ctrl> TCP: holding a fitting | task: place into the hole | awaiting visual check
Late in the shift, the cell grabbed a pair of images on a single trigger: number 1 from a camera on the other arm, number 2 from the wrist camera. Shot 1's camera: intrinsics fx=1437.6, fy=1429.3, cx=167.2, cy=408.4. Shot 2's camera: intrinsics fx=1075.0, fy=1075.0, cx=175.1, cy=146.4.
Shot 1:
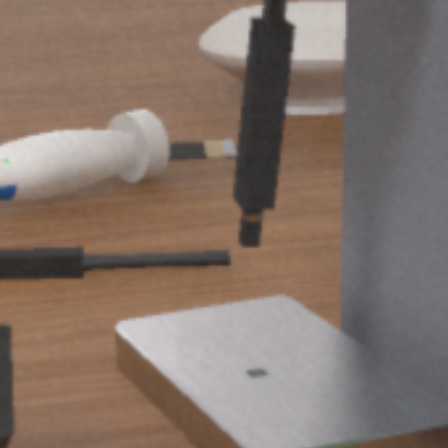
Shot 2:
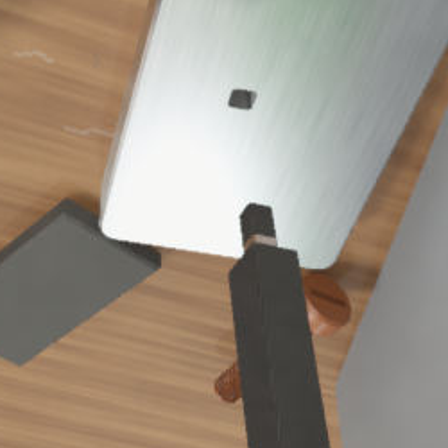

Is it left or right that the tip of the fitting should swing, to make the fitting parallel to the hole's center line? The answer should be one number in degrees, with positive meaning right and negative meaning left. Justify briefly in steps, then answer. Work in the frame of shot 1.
Tip at (248, 244)
30 mm back along its center line: (266, 84)
If it were straight, that would be at (247, 82)
The difference has a component of 19.0 px right
At about 5.66 px/mm, that's 19.0 / 5.66 = 3.4 mm
Its back end leans asin(3.4 / 30) = 7° that way, so its tip points left
=> 7

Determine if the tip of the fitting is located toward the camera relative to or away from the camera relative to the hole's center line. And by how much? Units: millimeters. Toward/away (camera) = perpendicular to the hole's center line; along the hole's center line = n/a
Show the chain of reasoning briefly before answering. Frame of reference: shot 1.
Shot 1: tip at (248, 244), hole at (256, 372)
Shot 2: tip at (255, 211), hole at (242, 99)
Let g be the gap along the axis, d the offset away from shot 1's camera, and s the offset to the right in shot 1
s ≈ -1.3 mm
In shot 1 it looks 24.1 mm out along the axis: 0.93 g + 0.38 d = 24.1
In shot 2 it looks 14.4 mm out along the axis: 0.67 g - 0.56 d + 0.5 s = 14.4
Solving: g = 24.8 mm, d = 2.8 mm
=> Away, 2.8 mm

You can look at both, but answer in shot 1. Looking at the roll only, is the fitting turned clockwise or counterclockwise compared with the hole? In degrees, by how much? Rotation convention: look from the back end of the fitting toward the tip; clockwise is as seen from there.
Clockwise, 10 degrees

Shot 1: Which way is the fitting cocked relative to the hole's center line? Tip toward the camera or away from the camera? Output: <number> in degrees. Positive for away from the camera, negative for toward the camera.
2
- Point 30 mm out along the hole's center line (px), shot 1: (255, 221)
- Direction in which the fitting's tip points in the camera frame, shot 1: [-0.08, 0.90, 0.43]
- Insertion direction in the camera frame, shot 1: [0.03, 0.92, 0.40]
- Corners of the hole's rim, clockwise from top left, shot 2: (232, 87), (258, 92), (251, 111), (226, 106)
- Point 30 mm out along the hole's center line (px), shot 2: (250, 257)
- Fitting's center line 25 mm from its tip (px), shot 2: (280, 389)
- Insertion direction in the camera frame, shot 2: [0.01, -0.70, 0.72]
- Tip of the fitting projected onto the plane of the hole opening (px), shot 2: (247, 84)
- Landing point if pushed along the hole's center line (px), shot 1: (250, 367)

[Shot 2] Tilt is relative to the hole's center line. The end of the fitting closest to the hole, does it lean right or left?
It leans left.

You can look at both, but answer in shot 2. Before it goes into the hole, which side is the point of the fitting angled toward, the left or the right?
It's angled toward the left.
